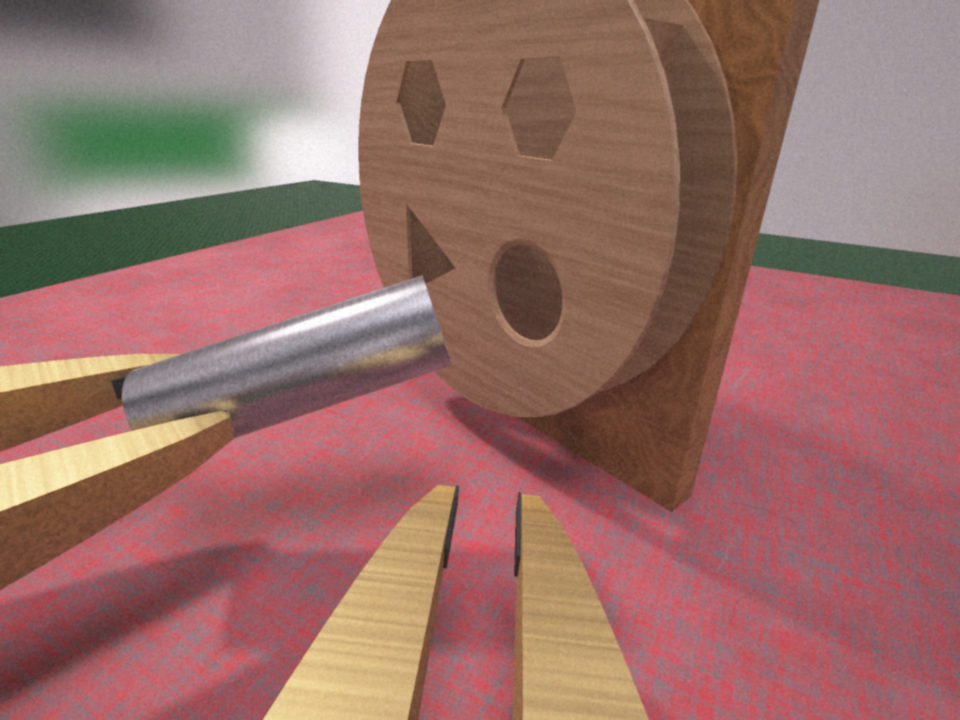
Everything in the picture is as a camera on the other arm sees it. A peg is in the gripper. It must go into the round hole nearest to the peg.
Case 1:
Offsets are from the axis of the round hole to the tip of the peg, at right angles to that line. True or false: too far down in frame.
True

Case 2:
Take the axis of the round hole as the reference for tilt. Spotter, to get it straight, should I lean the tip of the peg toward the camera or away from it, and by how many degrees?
Away from the camera, 34°

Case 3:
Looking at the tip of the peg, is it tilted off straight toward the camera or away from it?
Toward

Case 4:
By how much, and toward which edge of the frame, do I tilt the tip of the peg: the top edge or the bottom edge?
3° toward the bottom edge

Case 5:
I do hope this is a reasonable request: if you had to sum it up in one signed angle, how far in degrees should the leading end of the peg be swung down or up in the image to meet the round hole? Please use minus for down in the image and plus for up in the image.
-3°

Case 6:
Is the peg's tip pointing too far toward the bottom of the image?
No

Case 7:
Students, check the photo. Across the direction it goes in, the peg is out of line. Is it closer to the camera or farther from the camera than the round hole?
Farther

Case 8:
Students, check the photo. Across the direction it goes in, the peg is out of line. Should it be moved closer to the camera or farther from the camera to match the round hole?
Closer

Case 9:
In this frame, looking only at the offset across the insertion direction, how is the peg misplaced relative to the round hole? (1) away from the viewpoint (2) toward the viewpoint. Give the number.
1
